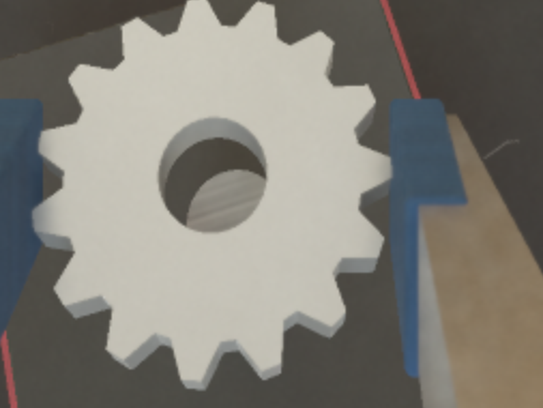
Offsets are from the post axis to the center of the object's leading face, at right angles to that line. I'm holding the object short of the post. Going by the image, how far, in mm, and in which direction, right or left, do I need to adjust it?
1.9 mm, right
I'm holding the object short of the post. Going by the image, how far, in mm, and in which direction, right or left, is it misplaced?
1.9 mm, left
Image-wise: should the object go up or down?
Down
